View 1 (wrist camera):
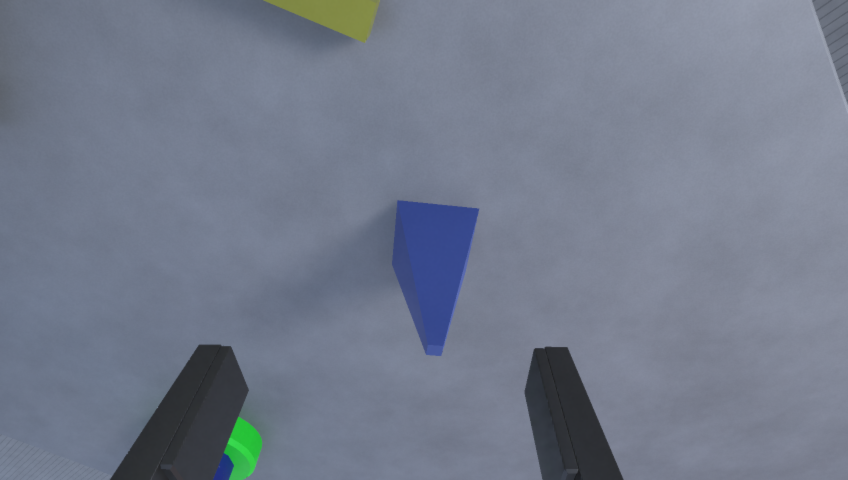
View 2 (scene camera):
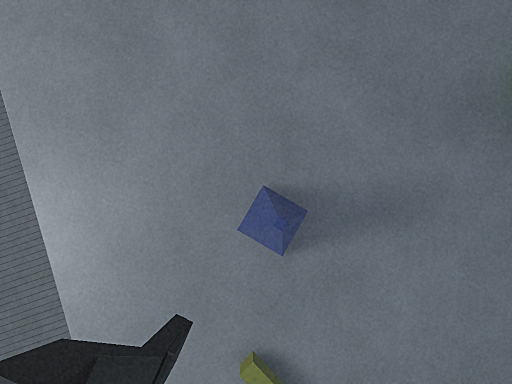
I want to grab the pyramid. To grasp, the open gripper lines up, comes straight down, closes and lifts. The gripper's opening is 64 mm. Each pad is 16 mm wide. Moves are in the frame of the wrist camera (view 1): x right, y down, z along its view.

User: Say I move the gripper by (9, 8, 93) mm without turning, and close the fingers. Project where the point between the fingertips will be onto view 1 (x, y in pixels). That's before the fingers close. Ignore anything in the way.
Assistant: (423, 322)

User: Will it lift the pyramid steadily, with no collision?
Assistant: Yes.

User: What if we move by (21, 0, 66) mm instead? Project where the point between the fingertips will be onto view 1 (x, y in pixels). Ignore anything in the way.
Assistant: (454, 315)

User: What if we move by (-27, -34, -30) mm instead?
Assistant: (187, 203)

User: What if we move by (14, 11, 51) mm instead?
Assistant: (439, 355)

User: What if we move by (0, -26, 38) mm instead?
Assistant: (395, 248)

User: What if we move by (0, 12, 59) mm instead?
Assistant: (399, 351)

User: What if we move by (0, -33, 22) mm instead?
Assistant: (391, 224)

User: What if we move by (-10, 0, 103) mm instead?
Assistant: (383, 301)
